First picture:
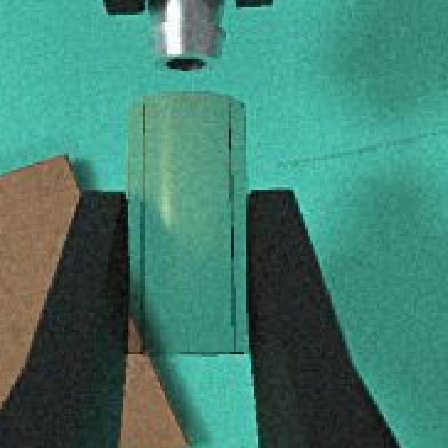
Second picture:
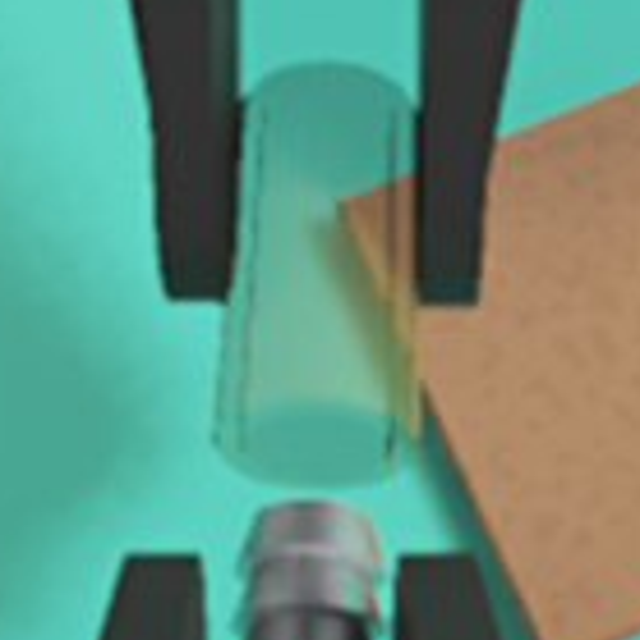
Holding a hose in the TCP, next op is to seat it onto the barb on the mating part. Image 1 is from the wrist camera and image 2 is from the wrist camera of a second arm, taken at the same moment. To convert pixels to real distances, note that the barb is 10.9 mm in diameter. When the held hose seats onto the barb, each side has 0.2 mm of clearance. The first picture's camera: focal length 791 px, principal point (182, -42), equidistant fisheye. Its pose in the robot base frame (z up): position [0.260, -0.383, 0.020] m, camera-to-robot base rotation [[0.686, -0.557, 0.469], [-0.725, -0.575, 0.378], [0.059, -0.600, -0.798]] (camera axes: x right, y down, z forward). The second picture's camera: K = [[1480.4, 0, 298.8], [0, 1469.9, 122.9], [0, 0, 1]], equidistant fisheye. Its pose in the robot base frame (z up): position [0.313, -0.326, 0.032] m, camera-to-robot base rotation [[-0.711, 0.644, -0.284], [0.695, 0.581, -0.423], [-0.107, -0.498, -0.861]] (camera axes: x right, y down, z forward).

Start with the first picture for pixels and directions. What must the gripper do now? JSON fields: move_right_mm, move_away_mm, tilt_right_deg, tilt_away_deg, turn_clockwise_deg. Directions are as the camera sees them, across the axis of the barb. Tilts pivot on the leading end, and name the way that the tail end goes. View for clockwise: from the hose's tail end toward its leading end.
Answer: {"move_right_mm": 0.0, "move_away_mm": 0.0, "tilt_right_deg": 0, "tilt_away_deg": 0, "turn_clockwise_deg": 0}
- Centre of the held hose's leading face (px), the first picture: (186, 107)
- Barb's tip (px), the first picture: (186, 64)
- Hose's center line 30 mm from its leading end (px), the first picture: (188, 340)
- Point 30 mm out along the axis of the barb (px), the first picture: (188, 293)
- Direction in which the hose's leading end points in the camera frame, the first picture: [-0.01, -0.89, 0.46]
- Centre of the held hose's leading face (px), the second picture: (315, 449)
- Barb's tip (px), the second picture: (312, 522)
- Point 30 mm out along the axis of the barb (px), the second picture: (325, 189)
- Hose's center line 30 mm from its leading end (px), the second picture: (327, 134)
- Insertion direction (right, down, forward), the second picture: [-0.04, 0.77, -0.64]
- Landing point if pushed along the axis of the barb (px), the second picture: (312, 522)
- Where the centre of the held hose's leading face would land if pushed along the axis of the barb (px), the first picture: (186, 64)
